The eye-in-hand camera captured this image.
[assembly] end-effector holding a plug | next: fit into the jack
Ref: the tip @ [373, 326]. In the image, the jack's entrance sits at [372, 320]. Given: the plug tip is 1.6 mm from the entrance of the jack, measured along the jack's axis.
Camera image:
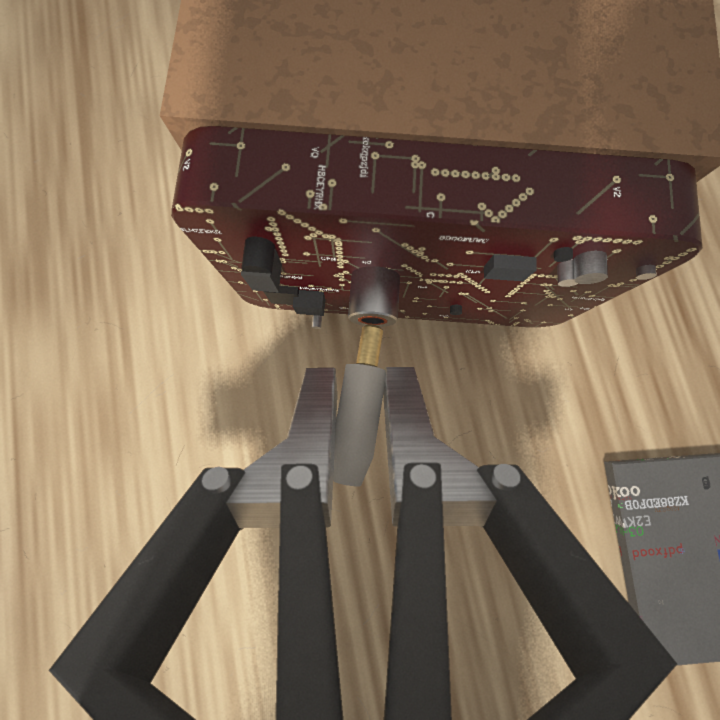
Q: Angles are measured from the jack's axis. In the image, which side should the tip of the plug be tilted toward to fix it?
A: Left
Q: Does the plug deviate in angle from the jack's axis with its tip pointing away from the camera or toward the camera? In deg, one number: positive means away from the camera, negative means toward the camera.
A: 0
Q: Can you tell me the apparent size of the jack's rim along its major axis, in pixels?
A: 23 px
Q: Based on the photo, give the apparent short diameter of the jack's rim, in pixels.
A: 6 px
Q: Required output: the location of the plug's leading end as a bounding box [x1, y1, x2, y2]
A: [365, 324, 380, 328]
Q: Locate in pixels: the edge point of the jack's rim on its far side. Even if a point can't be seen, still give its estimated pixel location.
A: [372, 323]
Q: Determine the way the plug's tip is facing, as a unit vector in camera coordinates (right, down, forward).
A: [0.16, -0.97, 0.17]
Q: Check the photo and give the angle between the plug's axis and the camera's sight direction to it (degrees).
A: 75°
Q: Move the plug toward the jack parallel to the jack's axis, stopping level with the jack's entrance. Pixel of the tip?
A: [373, 320]
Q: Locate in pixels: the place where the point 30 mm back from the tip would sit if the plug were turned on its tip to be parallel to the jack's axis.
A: [365, 446]
